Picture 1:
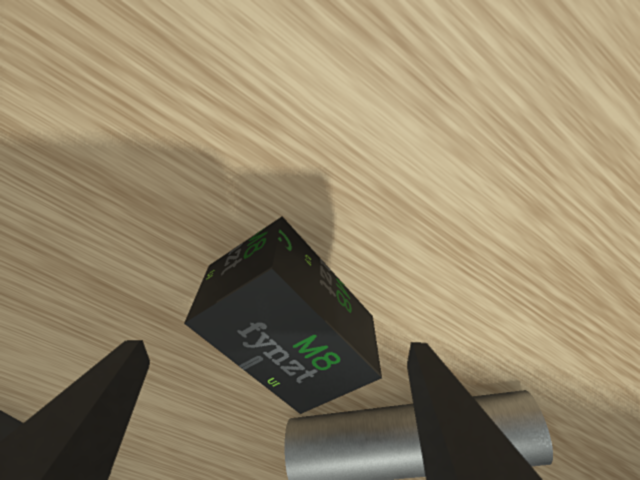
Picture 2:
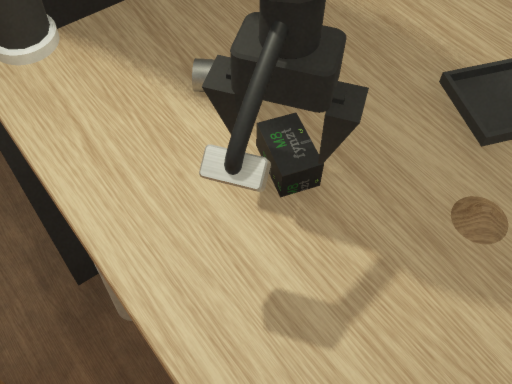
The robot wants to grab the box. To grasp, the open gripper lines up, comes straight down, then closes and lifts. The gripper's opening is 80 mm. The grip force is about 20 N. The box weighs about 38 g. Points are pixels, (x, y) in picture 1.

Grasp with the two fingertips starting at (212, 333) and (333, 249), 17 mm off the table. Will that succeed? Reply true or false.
true
